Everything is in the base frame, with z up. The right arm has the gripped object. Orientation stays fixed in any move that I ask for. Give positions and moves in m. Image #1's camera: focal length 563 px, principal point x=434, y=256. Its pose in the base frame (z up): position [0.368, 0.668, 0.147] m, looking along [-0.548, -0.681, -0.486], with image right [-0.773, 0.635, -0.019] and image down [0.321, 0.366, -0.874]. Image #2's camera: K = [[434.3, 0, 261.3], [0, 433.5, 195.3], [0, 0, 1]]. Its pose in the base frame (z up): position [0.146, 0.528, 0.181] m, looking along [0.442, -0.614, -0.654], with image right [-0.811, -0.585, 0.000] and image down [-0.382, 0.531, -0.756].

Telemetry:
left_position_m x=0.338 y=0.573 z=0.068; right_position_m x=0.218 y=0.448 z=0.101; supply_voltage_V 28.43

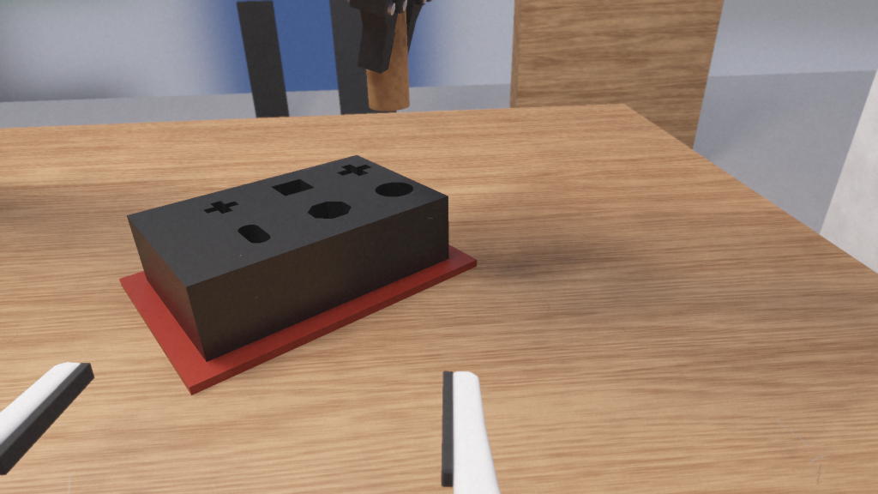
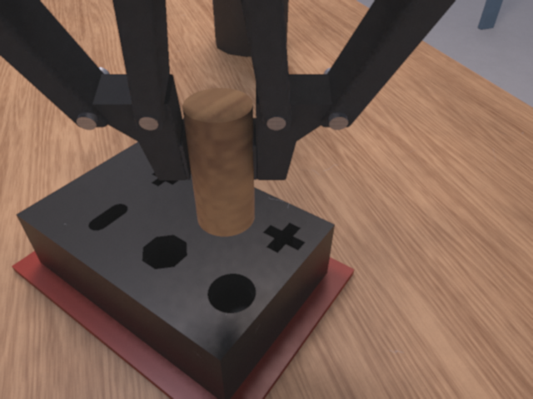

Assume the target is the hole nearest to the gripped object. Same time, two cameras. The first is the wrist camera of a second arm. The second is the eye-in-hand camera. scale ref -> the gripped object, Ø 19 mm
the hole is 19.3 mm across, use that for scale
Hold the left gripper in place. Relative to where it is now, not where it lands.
x=0.000 y=0.000 z=0.000
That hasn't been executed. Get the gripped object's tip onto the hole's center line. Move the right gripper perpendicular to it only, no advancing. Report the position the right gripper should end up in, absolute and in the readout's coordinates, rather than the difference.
x=0.218 y=0.448 z=0.101
